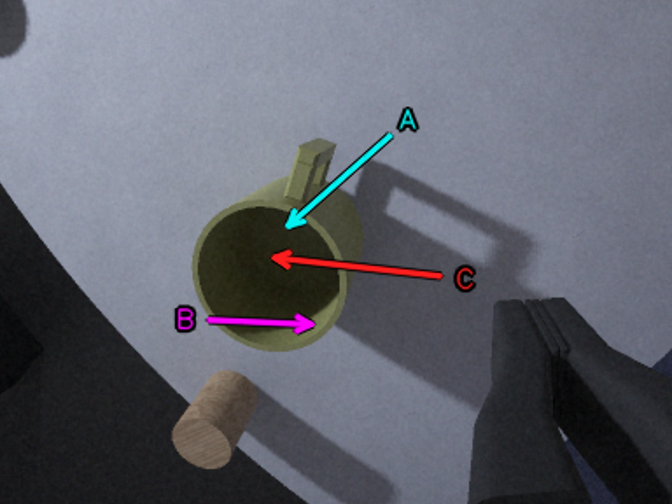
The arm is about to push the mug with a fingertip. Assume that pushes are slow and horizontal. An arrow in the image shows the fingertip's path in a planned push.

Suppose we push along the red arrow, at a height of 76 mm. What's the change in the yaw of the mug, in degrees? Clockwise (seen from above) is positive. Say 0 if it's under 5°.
0
